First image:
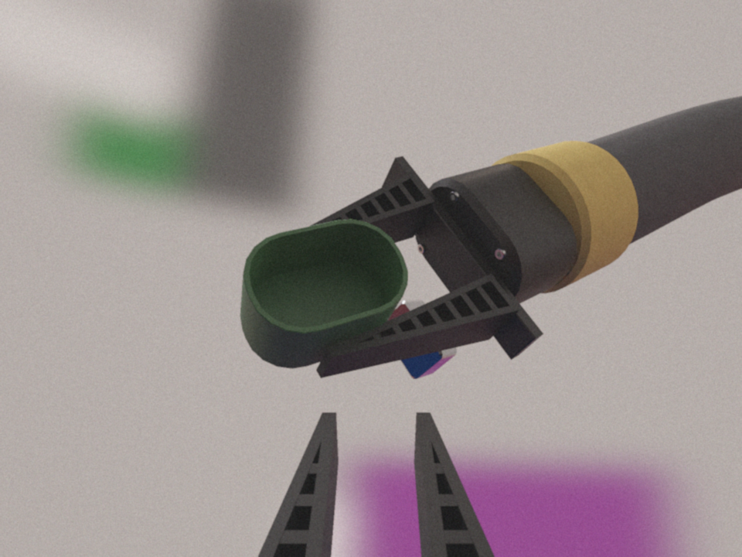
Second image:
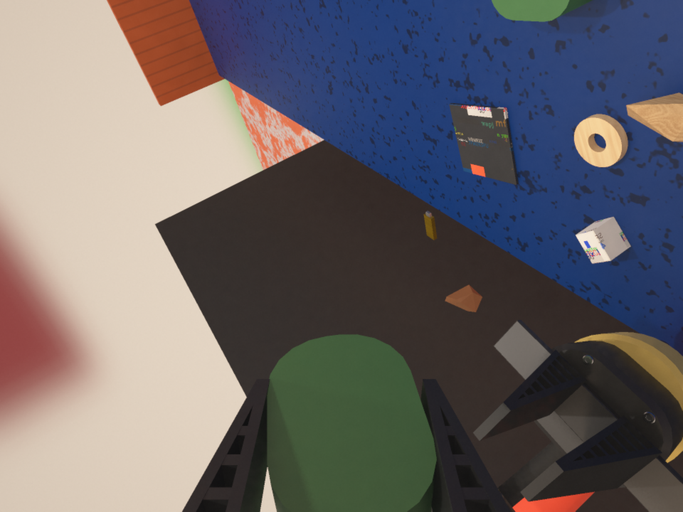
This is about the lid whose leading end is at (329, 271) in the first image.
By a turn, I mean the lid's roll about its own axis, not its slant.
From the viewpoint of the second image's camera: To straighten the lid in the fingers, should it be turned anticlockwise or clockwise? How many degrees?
Clockwise, 7.9°
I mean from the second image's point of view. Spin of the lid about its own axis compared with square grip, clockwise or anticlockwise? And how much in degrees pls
Anticlockwise, 7.9°
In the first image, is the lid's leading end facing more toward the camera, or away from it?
Toward
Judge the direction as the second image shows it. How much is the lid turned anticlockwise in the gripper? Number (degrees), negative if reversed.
+7.9
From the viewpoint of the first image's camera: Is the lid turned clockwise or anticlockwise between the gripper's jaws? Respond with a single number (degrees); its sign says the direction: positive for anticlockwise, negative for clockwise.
-7.9
